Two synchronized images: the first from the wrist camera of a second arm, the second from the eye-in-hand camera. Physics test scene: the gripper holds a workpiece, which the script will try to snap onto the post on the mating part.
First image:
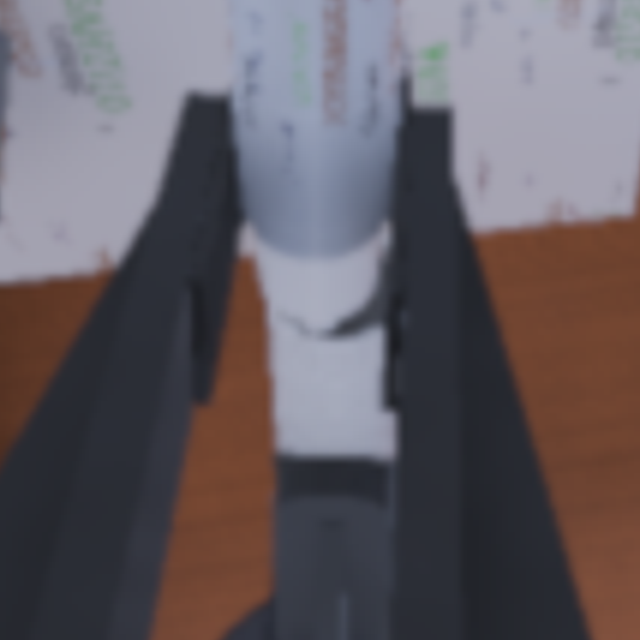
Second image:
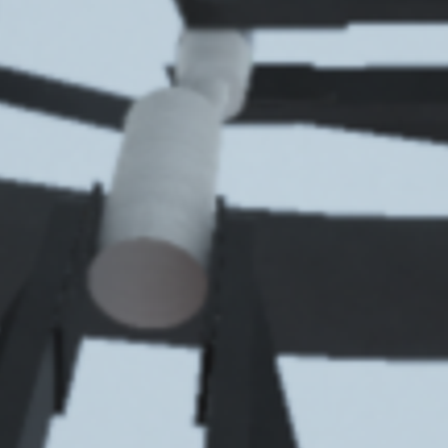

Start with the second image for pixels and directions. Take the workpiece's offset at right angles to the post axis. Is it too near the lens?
No

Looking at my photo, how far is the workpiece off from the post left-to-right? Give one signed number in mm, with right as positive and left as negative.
-5.4 mm
